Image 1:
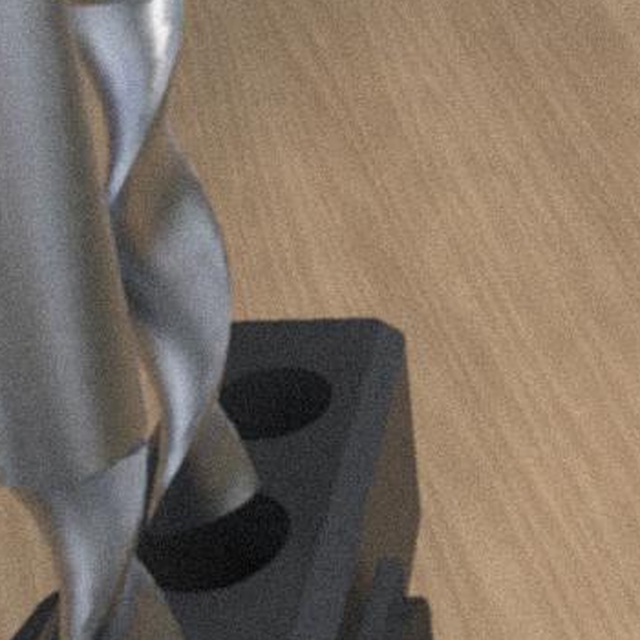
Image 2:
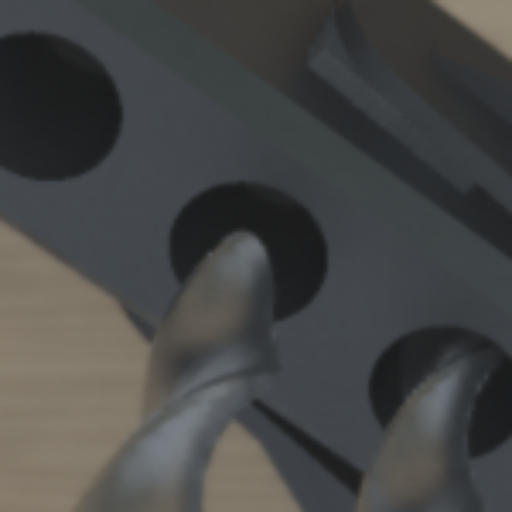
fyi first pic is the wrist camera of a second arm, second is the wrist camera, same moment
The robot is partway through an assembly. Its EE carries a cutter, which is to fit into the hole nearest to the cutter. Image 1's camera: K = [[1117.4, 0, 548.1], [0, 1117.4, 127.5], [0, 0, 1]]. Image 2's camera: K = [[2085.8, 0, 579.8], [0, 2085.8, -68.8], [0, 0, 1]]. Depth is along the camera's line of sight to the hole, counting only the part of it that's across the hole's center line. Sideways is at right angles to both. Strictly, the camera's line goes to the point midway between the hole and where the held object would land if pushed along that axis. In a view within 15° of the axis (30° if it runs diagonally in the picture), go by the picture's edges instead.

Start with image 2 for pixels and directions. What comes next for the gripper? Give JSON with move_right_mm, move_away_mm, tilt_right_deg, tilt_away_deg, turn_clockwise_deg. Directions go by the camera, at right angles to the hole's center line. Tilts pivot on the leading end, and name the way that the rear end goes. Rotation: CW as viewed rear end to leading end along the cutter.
{"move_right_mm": -0.8, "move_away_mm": -0.2, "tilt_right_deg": 0, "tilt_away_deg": 0, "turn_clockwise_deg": 0}
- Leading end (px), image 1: (204,505)
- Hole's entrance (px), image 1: (214,537)
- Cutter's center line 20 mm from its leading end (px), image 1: (164,278)
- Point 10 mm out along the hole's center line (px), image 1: (195,432)
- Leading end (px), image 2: (246,286)
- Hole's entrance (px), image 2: (248,253)
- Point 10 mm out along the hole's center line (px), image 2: (218,325)
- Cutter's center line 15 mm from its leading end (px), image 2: (199,402)
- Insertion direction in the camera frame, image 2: [0.05, -0.35, 0.94]
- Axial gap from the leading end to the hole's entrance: 3.8 mm
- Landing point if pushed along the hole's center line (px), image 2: (256,260)
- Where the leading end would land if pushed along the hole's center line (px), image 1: (211,545)
